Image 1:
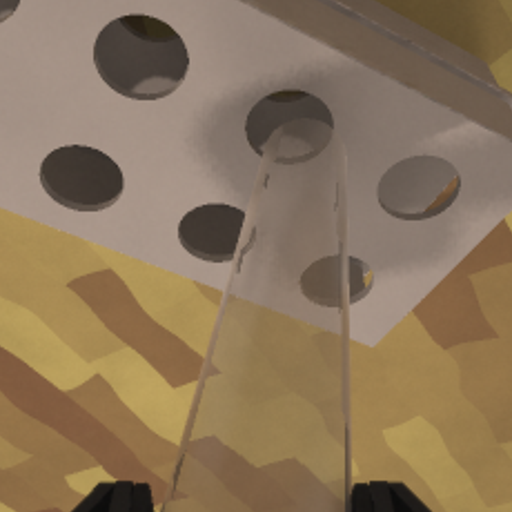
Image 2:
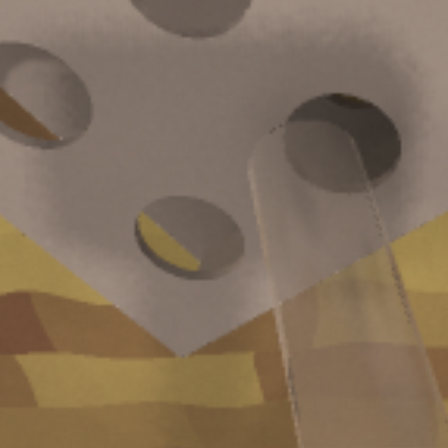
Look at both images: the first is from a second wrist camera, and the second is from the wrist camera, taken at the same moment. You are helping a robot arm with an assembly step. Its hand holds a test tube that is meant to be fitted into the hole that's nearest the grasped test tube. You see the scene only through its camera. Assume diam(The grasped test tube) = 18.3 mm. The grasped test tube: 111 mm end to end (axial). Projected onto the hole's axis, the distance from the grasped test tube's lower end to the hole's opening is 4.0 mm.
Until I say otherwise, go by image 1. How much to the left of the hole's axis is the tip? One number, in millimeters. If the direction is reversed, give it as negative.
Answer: -2.9
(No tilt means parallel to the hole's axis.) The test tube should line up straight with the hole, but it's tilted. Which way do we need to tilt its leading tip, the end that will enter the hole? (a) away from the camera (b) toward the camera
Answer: b
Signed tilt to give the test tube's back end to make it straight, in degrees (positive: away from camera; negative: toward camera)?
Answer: +15.1°
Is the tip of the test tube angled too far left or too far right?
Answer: Too far right
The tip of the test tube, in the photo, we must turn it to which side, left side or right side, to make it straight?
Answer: left
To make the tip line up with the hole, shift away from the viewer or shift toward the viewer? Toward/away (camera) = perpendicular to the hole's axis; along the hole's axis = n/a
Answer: toward
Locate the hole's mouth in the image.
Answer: (289, 128)
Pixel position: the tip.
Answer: (305, 156)
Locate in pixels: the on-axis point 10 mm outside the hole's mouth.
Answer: (291, 154)
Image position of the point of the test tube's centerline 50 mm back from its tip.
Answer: (290, 269)
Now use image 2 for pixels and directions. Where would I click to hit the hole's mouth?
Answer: (341, 145)
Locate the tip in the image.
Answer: (304, 164)
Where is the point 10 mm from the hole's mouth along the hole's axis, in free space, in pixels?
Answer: (335, 180)
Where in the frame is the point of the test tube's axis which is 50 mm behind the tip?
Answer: (360, 381)
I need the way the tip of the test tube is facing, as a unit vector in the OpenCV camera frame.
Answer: [-0.25, -0.66, 0.71]
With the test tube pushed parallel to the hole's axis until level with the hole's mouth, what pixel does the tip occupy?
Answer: (307, 150)
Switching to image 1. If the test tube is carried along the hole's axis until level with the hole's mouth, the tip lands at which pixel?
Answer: (304, 146)
